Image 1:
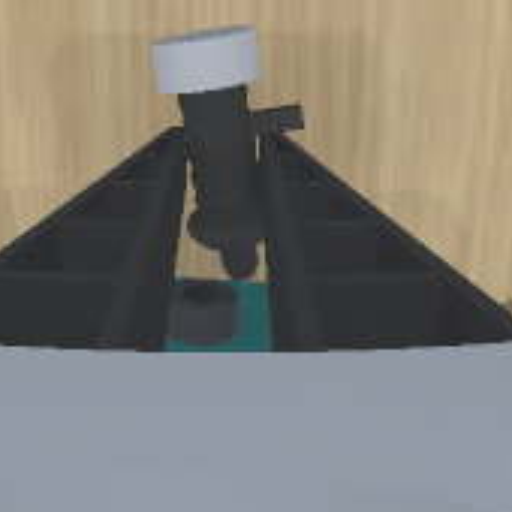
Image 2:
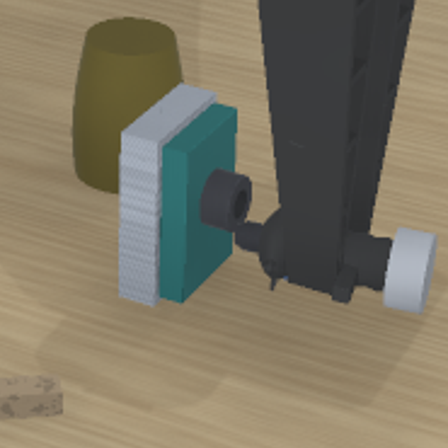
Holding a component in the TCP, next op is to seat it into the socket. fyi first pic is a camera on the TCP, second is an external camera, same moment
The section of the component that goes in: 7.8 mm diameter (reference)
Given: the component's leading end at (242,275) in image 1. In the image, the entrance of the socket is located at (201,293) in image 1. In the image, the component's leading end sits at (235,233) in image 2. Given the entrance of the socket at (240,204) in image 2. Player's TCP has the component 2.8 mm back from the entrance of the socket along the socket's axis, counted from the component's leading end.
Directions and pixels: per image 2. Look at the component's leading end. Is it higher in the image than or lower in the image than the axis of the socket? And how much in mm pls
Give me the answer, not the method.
Lower, 7.6 mm

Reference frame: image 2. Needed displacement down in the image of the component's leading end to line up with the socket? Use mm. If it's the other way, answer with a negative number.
-7.6

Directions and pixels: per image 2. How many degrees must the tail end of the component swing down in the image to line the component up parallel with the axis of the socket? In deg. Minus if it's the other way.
4

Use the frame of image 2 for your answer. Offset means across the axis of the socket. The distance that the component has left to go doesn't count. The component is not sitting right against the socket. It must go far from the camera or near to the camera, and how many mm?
Far from the camera, by 4.8 mm.

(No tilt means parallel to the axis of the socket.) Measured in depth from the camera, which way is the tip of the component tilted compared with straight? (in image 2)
Toward the camera

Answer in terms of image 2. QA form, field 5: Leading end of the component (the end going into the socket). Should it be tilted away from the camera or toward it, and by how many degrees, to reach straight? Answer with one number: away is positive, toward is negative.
11°
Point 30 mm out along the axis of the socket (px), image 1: (205,153)
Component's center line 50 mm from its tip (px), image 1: (202,37)
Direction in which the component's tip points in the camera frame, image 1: [0.16, 0.98, 0.10]
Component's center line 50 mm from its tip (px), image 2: (427,273)
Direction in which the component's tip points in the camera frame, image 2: [-0.95, -0.17, 0.27]
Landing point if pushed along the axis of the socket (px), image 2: (226,230)
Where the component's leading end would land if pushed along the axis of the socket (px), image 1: (241,287)
